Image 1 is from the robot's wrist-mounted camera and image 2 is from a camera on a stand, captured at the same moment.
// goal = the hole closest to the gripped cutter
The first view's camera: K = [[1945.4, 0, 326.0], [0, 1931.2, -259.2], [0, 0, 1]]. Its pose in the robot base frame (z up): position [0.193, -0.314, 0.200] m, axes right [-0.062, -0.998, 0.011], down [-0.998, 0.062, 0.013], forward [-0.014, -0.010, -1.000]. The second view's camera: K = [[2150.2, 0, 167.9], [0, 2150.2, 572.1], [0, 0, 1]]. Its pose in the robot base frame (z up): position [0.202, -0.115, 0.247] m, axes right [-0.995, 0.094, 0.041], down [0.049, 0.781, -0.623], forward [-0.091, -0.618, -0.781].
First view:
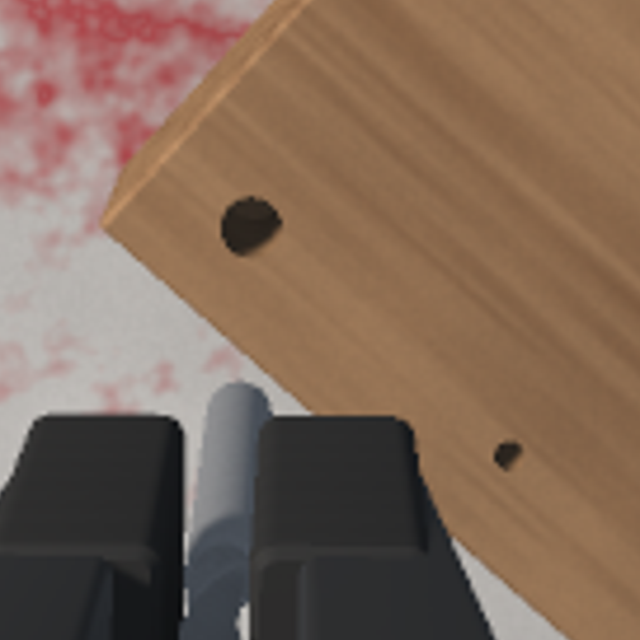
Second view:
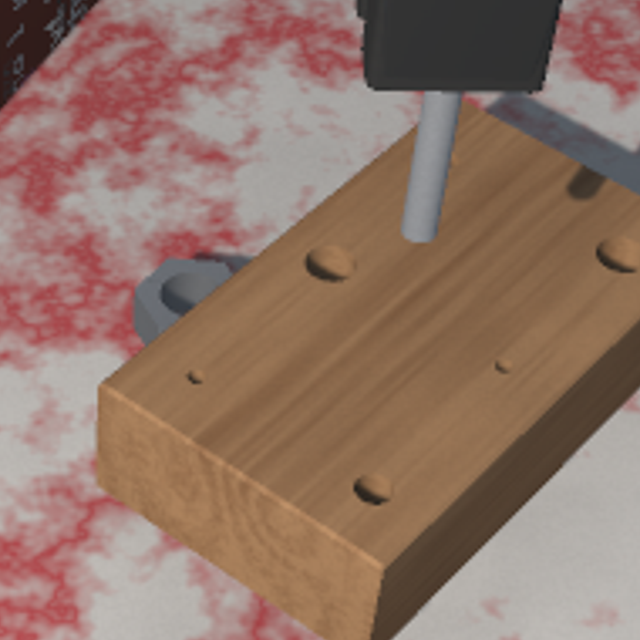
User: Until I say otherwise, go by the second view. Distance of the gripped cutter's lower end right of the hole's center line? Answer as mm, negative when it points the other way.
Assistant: -0.1

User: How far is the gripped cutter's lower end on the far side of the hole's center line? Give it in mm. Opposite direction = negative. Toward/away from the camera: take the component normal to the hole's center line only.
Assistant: +0.5

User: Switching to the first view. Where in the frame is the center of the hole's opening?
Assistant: x=251, y=227

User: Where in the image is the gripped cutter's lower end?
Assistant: x=239, y=411

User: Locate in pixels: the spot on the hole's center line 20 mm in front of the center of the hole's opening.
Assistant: x=244, y=292

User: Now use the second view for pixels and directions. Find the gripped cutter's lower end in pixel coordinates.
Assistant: x=418, y=233

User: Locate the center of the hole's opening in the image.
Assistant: x=374, y=489

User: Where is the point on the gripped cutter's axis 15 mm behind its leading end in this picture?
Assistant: x=435, y=137

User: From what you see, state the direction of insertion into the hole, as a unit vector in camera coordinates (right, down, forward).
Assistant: [-0.04, 0.62, 0.78]

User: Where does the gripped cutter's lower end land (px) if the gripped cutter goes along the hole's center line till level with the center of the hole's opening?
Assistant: x=374, y=486

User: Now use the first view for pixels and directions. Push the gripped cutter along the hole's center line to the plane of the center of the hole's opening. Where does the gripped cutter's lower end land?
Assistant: x=256, y=227
